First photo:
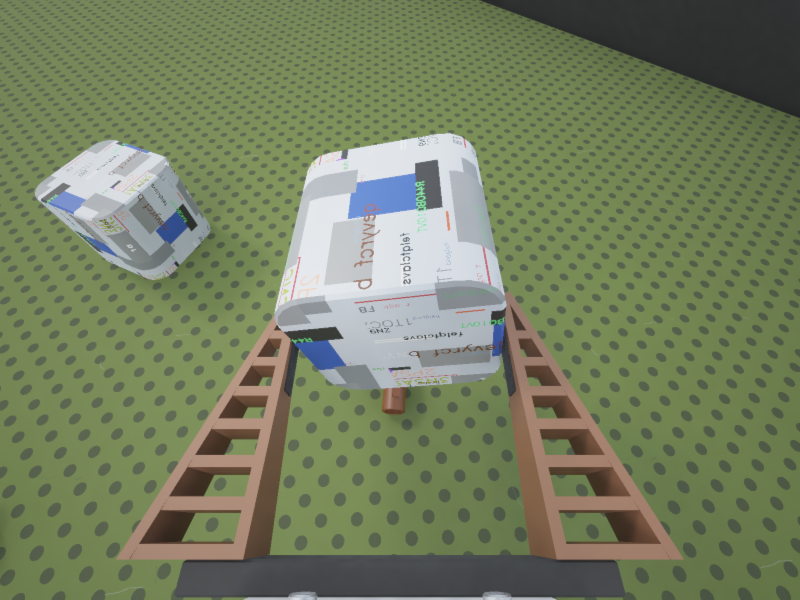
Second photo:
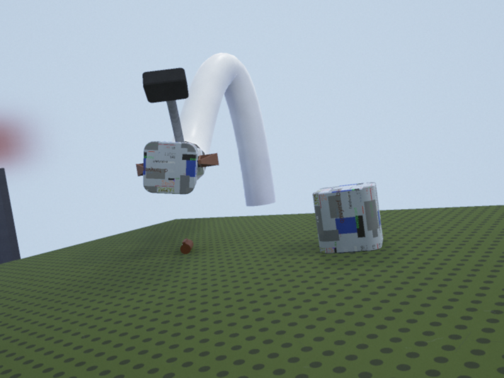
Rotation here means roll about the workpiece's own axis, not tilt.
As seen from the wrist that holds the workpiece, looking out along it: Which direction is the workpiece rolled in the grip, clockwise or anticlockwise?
anticlockwise
